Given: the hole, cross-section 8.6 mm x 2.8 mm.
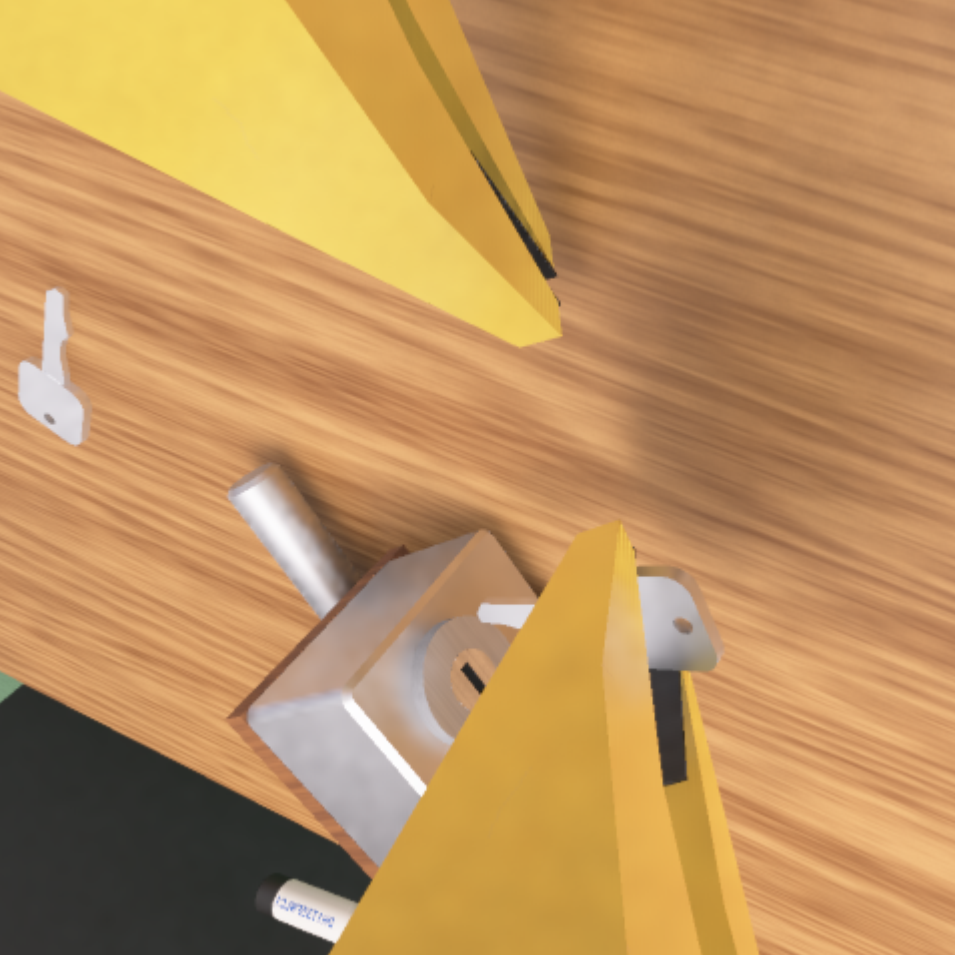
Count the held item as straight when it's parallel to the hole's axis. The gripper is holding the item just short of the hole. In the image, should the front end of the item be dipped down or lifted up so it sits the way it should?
down
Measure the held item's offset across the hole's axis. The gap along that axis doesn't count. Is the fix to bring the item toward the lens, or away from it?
Away from the lens, 3.1 mm.
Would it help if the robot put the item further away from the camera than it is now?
Yes
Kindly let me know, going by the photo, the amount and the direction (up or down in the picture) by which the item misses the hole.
Up, 13.4 mm
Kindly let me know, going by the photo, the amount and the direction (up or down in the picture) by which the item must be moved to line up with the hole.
Down, 13.4 mm
